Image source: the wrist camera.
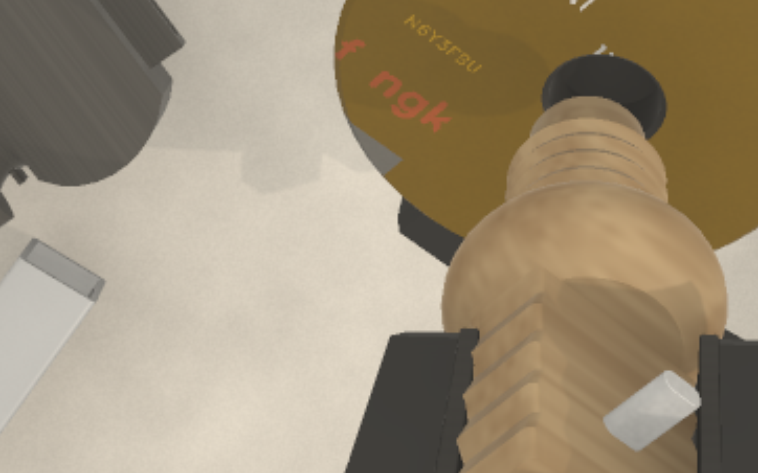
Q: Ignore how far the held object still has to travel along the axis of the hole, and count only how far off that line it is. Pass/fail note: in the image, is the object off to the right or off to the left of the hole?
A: Off to the left
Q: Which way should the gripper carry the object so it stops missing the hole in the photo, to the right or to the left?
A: It should carry it to the right.
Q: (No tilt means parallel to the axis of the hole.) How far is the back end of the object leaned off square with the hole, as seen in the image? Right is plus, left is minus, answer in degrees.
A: 5.6°
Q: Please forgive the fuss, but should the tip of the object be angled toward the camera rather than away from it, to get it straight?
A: Yes
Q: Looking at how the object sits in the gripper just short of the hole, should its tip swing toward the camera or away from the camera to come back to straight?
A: Its tip should swing 7.2° toward the camera.
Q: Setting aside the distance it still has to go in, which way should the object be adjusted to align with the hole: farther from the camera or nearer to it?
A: Farther
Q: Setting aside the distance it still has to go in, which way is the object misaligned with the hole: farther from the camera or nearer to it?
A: Nearer
